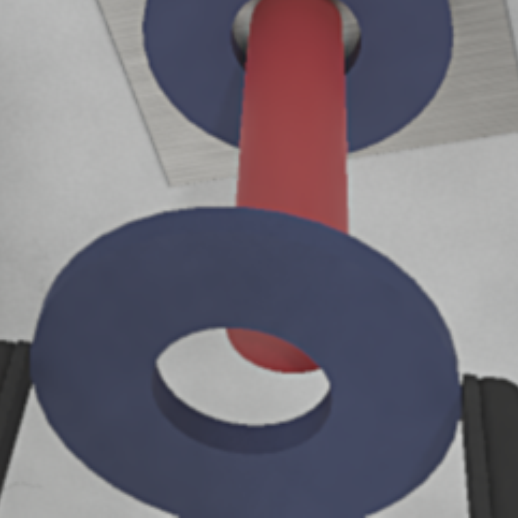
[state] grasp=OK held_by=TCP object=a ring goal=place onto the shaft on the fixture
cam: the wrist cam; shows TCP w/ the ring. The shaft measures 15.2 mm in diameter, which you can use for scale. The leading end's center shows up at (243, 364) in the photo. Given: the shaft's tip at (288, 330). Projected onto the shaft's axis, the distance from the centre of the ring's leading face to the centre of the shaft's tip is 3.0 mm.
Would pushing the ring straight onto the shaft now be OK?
Not yet. Move the ring 5.1 mm right and 2.8 mm toward the camera. Then push it straight on.
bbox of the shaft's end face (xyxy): [225, 284, 352, 374]
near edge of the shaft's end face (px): (291, 285)
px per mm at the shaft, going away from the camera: 5.9
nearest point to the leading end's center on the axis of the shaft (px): (288, 351)
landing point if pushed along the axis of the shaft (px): (245, 343)
